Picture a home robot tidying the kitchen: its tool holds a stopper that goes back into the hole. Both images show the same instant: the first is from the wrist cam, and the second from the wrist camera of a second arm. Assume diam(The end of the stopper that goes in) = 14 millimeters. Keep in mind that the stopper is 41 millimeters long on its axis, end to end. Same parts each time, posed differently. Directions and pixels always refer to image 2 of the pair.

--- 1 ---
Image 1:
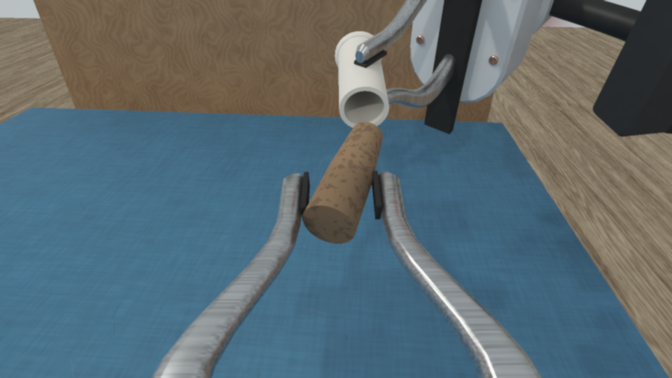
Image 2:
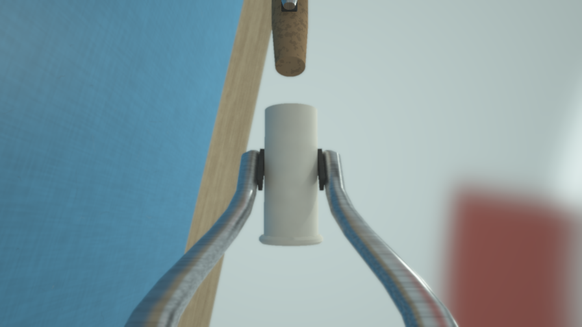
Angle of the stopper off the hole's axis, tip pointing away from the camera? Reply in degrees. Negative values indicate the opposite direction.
-18
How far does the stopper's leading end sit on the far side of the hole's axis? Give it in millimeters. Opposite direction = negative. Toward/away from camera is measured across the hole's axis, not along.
-0.2
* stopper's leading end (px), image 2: (290, 67)
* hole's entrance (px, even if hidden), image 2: (291, 110)

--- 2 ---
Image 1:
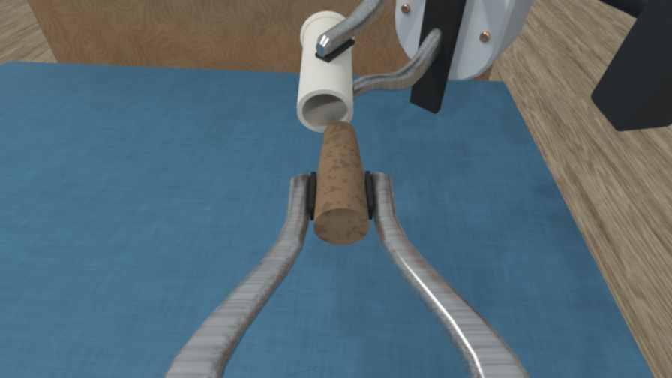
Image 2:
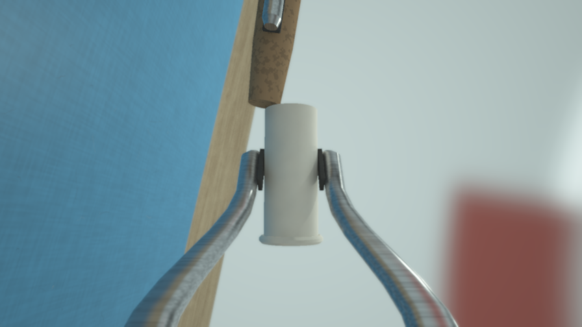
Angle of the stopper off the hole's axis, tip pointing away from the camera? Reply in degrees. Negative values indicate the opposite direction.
1
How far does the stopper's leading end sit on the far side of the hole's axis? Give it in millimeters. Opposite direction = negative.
-4.3
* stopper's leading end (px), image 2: (263, 104)
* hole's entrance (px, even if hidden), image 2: (291, 110)
